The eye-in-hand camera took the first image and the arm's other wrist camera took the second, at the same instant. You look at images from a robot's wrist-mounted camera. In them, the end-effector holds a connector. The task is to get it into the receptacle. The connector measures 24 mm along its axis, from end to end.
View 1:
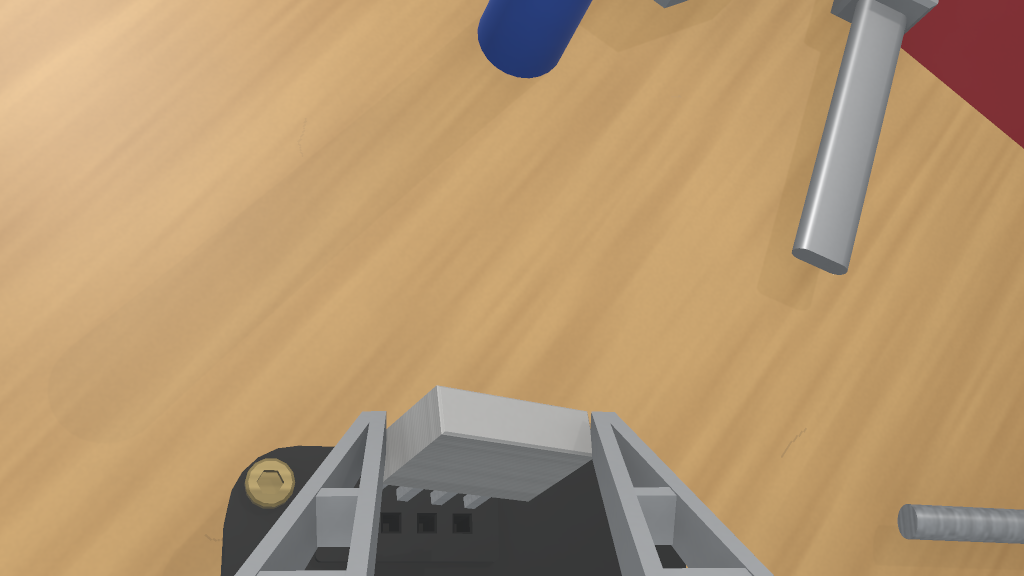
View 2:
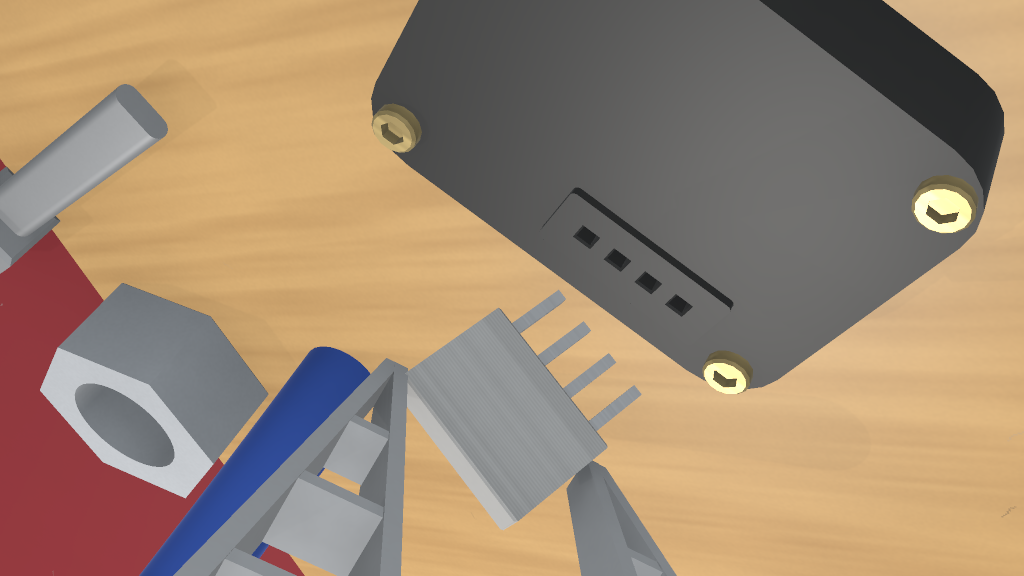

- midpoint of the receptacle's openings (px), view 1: [409, 523]
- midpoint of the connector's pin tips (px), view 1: [419, 497]
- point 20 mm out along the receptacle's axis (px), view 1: [438, 501]
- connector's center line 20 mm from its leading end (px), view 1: [500, 435]
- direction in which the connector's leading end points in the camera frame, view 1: [-0.54, 0.49, 0.68]
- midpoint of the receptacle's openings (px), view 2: [632, 271]
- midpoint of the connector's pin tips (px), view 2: [597, 343]
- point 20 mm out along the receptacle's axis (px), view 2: [574, 376]
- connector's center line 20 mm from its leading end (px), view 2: [479, 434]
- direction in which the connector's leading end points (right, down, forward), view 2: [0.74, -0.52, 0.44]
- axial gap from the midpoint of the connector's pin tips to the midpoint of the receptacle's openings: 12 mm
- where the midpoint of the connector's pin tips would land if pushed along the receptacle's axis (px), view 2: [631, 282]
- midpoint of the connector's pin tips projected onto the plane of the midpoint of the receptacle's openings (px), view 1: [402, 510]
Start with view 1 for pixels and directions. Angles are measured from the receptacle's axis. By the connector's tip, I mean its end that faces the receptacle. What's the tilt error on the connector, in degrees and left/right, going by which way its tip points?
18° left
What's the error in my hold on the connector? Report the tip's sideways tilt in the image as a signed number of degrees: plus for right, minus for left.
-18°
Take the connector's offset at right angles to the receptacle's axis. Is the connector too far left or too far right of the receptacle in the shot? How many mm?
Left, 1 mm
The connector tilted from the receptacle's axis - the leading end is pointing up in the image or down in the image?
down
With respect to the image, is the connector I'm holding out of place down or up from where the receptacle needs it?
up
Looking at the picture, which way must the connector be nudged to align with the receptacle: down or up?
Down
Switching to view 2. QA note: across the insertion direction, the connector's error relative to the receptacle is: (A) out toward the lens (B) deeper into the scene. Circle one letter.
B
